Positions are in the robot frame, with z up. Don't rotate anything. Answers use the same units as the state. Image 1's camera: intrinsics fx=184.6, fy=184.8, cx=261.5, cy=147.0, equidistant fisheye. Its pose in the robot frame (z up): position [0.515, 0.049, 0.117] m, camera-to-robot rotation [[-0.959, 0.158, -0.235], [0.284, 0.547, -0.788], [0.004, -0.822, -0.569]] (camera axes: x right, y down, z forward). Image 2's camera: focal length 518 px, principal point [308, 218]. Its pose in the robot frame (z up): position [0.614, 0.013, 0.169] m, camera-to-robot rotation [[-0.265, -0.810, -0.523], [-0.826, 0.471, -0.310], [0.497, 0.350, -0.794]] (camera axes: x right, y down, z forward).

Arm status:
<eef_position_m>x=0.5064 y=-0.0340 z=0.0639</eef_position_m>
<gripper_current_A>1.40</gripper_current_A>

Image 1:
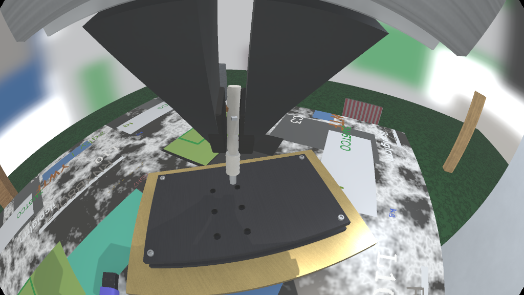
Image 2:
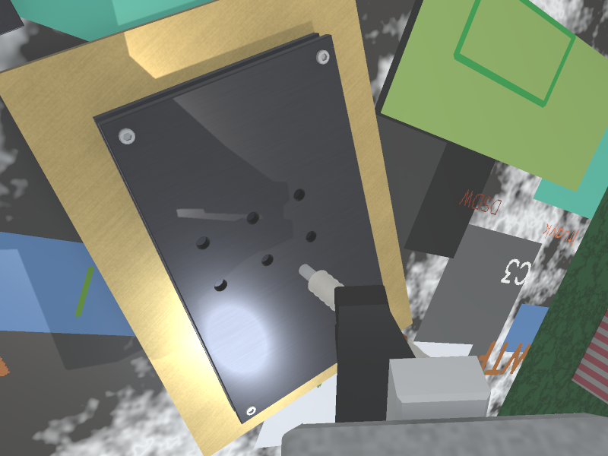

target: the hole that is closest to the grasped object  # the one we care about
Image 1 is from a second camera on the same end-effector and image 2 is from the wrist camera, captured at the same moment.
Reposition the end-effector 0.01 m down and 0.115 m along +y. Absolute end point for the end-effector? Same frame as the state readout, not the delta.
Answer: x=0.5064 y=0.0810 z=0.0539
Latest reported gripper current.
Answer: 1.40 A
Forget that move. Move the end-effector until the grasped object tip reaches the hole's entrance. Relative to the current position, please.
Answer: x=-0.0029 y=0.0055 z=-0.0193
